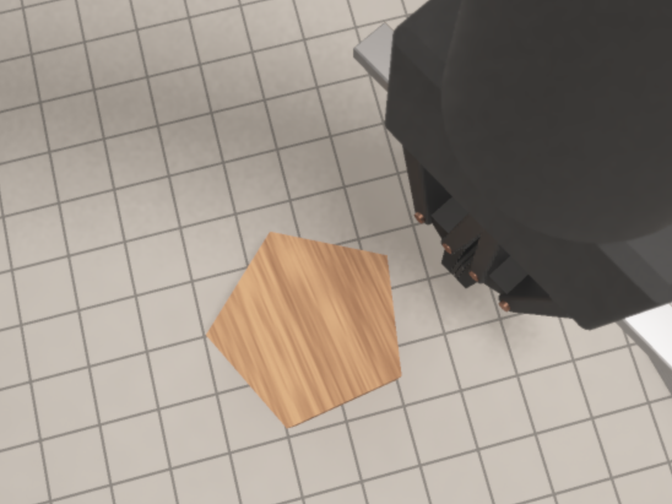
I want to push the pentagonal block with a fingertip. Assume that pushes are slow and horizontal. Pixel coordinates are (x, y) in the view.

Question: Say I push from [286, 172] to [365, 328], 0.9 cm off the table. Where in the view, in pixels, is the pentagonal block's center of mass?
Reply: [313, 329]

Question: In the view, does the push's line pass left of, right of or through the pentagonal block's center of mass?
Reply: Right of it

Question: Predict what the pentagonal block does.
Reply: It slides, and turns clockwise by about 35° (seen from above).
